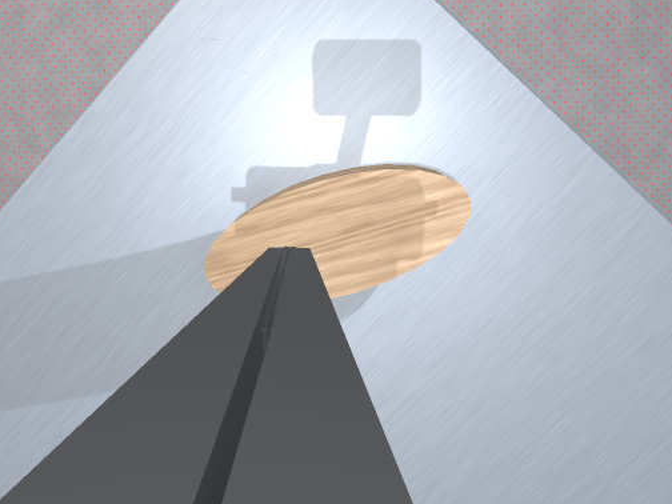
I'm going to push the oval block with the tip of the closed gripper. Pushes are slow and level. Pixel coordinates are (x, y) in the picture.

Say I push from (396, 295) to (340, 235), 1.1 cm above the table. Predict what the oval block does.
It slides along with almost no turn.
